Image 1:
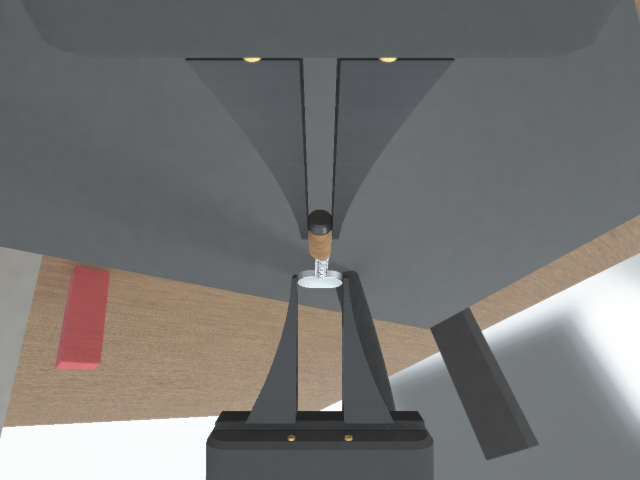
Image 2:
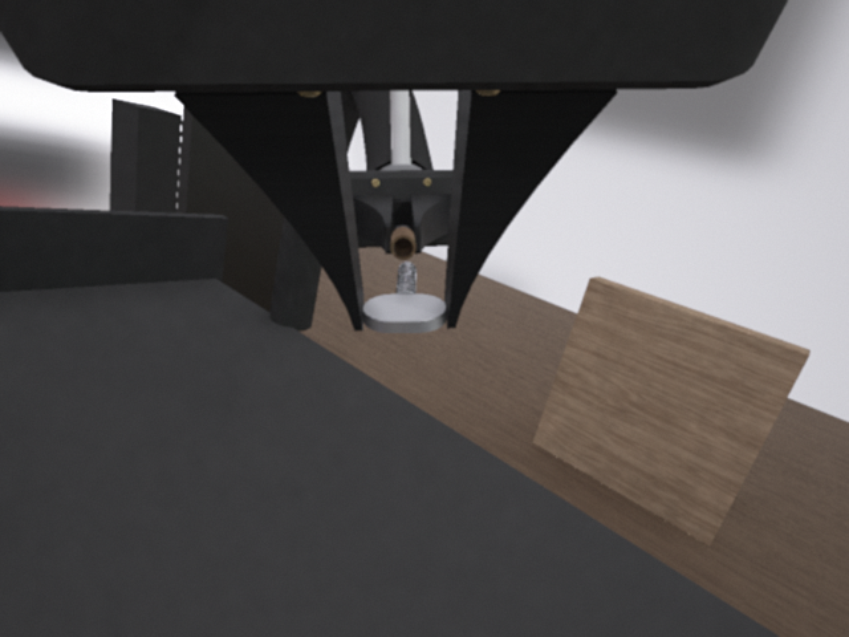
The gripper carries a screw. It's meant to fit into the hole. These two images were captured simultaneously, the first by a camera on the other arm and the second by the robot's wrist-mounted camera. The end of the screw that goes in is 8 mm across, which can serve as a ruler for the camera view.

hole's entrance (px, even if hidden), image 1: (320, 250)
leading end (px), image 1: (322, 255)
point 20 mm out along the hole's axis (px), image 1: (320, 269)
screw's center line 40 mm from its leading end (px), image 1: (319, 280)
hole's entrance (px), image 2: (403, 247)
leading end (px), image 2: (407, 270)
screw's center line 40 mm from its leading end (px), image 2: (404, 314)
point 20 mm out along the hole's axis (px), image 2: (403, 257)
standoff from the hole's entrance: 15.2 mm
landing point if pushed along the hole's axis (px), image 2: (406, 261)
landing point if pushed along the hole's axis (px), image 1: (322, 240)

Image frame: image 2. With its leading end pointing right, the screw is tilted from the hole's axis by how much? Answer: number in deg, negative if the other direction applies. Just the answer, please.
2

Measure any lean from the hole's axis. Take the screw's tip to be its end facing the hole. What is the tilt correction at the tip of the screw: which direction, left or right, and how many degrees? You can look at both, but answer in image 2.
Left, 2°

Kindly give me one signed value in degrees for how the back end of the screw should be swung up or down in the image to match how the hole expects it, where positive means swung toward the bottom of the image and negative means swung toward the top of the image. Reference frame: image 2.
-9°

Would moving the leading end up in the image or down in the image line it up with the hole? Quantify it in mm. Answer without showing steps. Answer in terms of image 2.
up, 6.5 mm

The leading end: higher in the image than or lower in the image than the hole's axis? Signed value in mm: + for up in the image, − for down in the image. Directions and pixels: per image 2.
-6.5

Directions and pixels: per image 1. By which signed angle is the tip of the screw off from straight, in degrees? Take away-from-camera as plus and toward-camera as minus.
-9°

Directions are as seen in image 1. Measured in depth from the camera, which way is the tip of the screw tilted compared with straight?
Toward the camera
